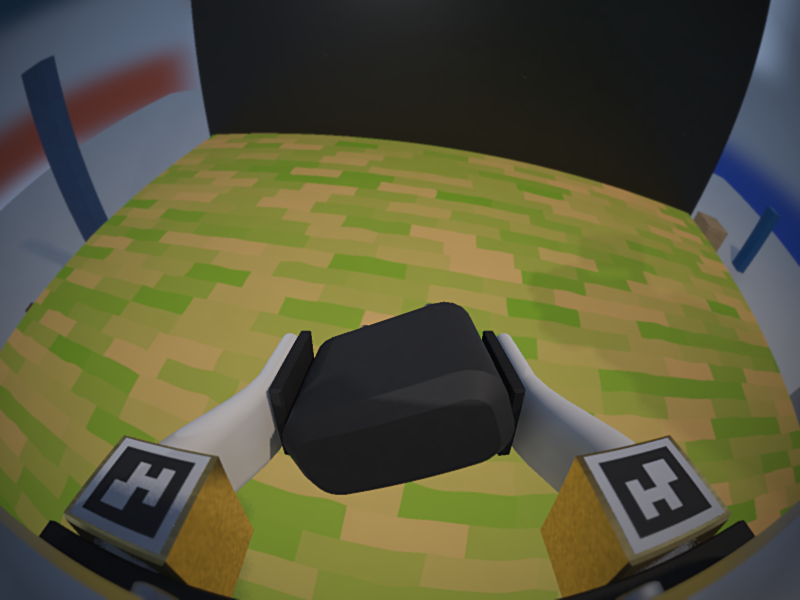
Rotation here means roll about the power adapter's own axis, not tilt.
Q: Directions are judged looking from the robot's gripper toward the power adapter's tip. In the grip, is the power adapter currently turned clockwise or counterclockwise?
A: Counterclockwise
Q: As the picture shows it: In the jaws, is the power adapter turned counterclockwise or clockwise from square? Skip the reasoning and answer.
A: Counterclockwise
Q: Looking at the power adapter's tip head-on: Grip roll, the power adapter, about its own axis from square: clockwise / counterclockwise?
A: Clockwise
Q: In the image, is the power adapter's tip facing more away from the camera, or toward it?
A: Away
